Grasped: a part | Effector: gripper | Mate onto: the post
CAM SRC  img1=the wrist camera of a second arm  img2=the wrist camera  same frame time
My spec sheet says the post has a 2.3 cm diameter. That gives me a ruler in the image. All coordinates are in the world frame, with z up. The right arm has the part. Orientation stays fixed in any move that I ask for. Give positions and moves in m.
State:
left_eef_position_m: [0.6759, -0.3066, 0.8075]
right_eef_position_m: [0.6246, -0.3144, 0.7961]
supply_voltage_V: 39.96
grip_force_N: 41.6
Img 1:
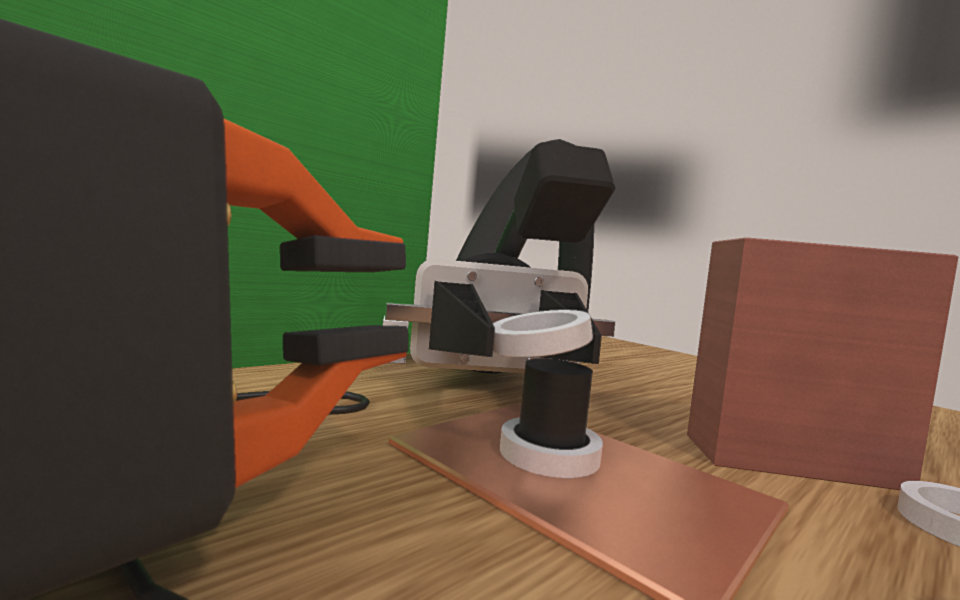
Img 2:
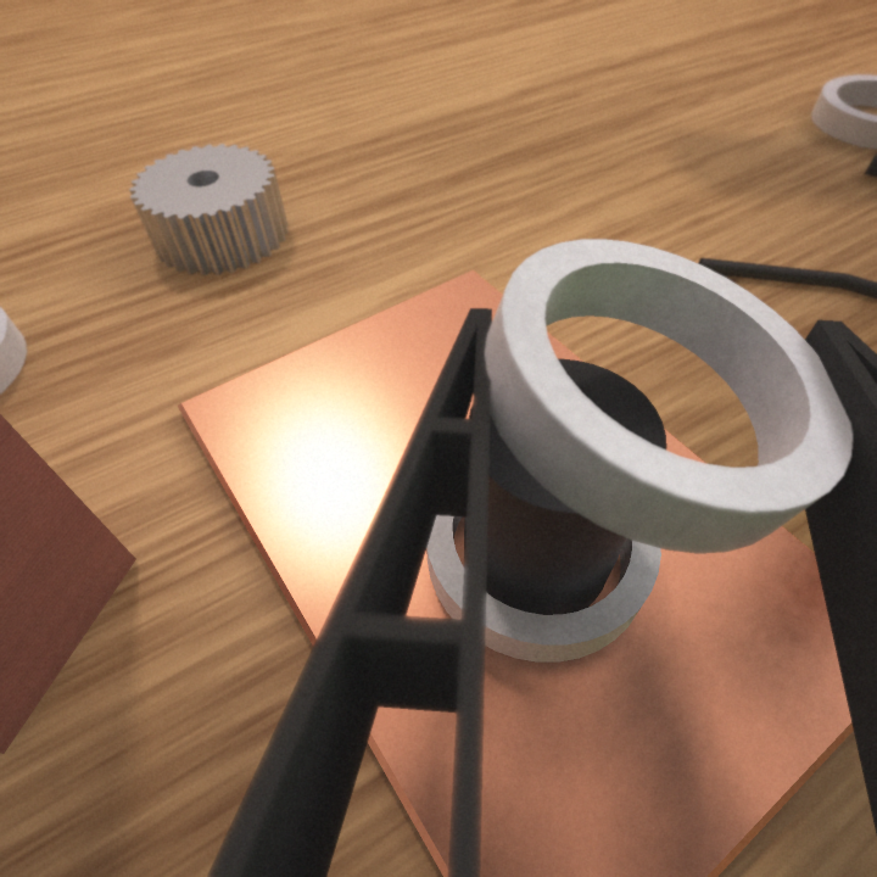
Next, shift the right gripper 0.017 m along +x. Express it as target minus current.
[0.0170, 0.0000, 0.0000]
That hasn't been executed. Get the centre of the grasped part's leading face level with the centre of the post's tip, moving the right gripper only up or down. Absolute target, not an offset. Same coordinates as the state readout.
[0.6246, -0.3144, 0.7886]
